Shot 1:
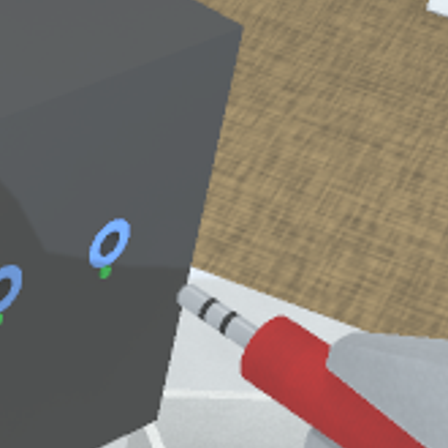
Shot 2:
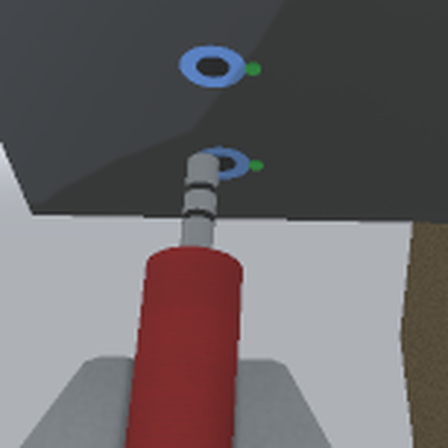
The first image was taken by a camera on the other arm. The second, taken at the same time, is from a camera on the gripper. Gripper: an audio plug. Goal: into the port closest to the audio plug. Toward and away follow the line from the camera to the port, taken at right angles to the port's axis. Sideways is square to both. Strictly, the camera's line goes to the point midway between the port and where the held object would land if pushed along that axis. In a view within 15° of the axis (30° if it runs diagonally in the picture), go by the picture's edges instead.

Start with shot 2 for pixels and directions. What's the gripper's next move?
It's lined up and straight, so push it straight in.
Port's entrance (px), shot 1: (109, 243)
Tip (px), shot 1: (183, 292)
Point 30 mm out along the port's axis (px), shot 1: (280, 360)
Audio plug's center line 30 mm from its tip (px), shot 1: (367, 417)
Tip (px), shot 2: (203, 158)
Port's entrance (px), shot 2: (213, 66)
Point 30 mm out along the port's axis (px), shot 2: (194, 290)
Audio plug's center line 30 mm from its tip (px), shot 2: (181, 419)
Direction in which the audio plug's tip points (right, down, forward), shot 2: [0.02, -0.82, 0.57]
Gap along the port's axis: 13.5 mm
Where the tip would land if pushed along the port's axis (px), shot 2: (211, 66)
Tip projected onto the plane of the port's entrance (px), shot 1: (109, 242)
